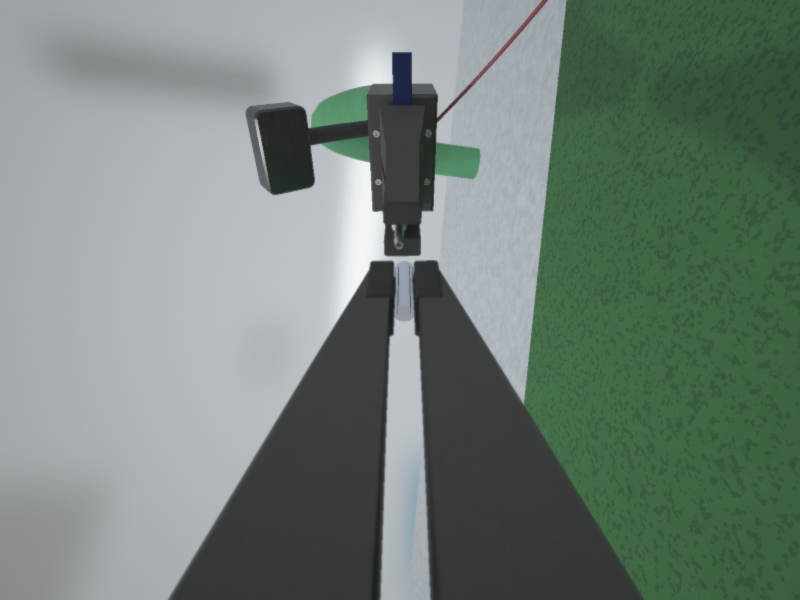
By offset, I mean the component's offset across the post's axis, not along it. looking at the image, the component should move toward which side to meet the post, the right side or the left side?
the left side
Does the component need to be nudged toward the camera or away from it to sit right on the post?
Toward it
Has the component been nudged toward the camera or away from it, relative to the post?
Away from it
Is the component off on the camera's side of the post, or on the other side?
the other side
